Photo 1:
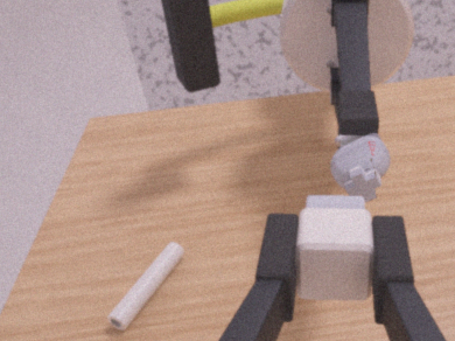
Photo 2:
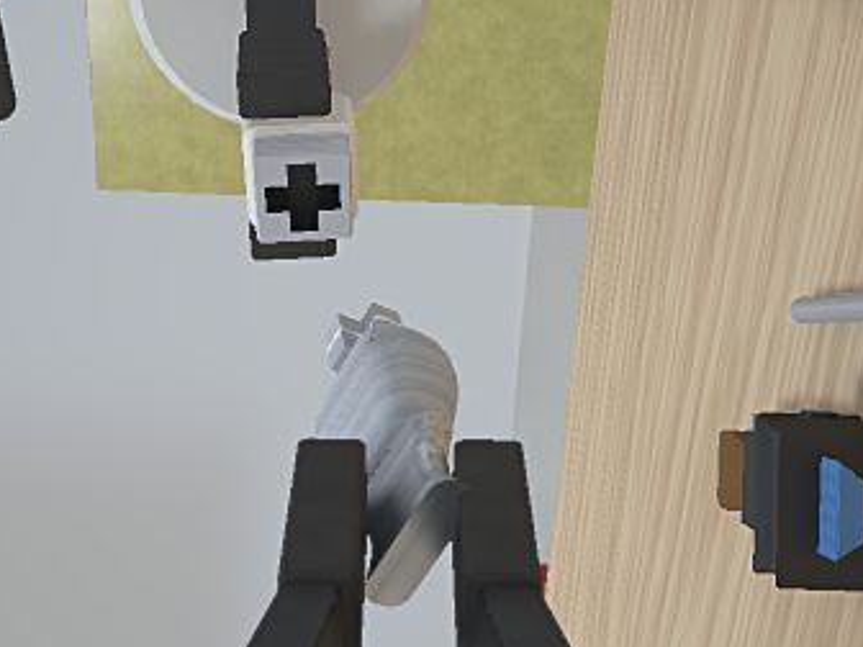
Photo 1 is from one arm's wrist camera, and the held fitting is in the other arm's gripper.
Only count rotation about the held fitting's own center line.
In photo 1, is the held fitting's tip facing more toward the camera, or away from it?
Toward
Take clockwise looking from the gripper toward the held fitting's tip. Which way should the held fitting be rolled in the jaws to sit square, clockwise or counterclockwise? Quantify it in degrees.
Counterclockwise, 29°
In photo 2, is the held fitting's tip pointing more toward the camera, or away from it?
Away
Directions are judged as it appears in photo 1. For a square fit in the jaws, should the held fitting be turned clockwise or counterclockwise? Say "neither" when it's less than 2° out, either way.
Clockwise
